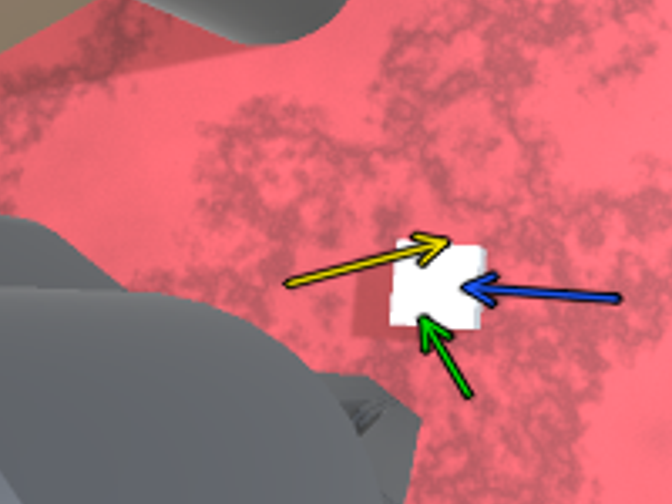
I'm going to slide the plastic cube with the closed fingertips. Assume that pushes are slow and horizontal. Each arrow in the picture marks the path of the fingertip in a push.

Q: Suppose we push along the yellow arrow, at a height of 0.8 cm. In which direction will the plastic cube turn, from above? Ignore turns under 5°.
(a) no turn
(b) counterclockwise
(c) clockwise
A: c
